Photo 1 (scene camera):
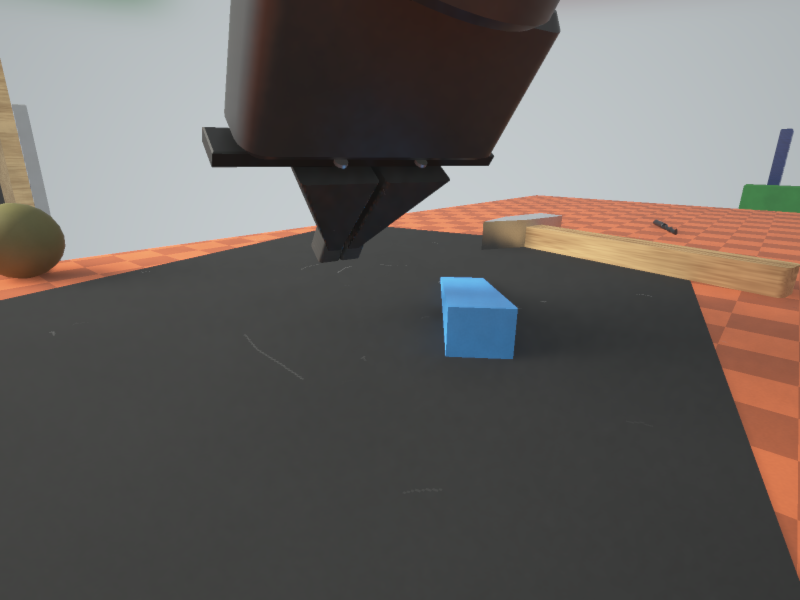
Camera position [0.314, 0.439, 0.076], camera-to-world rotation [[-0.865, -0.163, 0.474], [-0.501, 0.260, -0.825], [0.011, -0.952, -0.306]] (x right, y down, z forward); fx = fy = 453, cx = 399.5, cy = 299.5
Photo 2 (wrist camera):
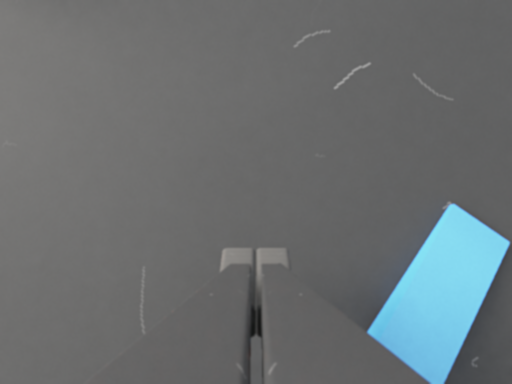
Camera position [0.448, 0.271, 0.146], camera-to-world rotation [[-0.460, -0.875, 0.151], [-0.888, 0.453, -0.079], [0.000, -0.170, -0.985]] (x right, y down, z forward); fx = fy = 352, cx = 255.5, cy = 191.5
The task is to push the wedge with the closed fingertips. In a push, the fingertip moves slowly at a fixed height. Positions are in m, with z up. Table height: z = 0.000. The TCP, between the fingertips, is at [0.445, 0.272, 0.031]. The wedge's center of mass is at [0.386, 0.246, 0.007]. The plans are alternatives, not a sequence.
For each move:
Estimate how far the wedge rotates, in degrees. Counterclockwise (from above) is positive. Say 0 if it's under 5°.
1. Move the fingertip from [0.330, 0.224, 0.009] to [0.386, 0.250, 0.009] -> -20
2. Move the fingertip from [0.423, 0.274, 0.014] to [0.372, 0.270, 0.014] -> 29
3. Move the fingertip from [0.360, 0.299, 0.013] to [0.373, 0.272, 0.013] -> 0
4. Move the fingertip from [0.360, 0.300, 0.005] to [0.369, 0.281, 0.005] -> 0
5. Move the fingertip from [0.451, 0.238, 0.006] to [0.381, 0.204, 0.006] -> -41
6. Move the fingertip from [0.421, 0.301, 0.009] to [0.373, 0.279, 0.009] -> 28
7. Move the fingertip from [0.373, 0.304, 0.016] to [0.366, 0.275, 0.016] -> 12
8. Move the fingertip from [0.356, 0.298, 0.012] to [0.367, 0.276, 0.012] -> 0
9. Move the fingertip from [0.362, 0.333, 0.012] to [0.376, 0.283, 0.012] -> 0
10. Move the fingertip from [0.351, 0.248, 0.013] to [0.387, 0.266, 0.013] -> -29
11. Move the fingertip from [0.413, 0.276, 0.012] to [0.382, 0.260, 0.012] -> 24
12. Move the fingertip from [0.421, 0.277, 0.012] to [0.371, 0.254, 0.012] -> 35
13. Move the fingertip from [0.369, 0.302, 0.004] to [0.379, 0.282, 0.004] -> 0
